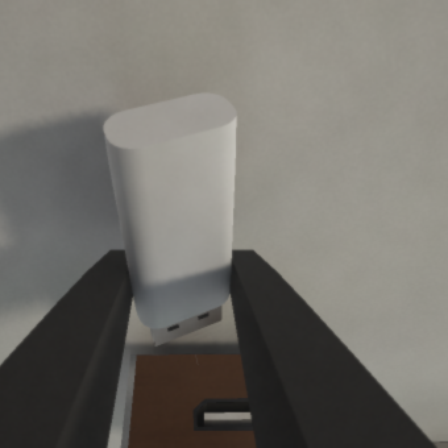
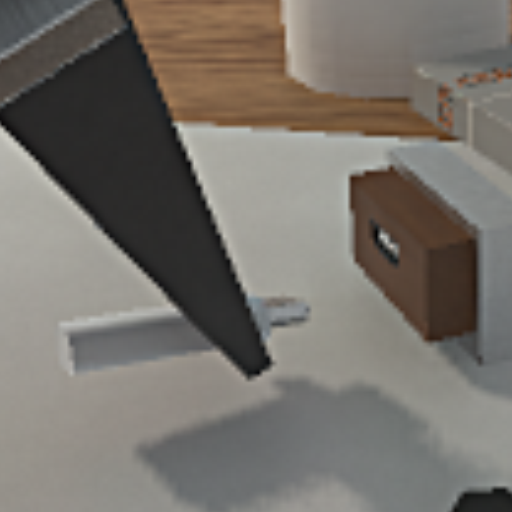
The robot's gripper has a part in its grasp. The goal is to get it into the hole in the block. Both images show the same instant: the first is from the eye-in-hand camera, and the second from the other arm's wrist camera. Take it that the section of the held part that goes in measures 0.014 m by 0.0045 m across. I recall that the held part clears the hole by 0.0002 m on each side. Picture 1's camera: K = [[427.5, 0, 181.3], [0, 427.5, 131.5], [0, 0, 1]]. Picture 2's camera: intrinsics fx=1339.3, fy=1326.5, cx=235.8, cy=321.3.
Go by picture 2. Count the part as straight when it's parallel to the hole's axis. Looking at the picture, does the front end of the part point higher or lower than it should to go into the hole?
lower
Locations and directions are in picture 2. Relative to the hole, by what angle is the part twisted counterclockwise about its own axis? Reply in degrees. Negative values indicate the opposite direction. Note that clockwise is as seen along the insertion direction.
20.8
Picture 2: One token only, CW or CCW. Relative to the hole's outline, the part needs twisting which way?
CW
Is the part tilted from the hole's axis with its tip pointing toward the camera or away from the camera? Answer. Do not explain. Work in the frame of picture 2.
away
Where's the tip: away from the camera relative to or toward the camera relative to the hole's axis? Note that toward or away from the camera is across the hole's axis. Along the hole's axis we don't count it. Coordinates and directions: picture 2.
toward
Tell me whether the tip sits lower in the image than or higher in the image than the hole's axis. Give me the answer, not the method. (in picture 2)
lower
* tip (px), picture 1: [185, 324]
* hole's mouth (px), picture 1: [230, 414]
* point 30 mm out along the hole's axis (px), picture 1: [237, 328]
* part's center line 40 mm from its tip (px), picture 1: [174, 172]
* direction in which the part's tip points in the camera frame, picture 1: [0.04, 0.81, 0.58]
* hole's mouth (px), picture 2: [385, 244]
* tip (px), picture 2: [298, 309]
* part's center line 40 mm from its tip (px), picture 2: [110, 340]
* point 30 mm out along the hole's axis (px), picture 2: [252, 274]
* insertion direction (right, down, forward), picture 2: [0.95, -0.22, 0.21]
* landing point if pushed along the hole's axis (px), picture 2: [403, 284]
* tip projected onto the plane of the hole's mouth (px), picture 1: [185, 388]
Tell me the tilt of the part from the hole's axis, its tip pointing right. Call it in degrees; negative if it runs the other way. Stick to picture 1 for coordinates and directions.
1.3
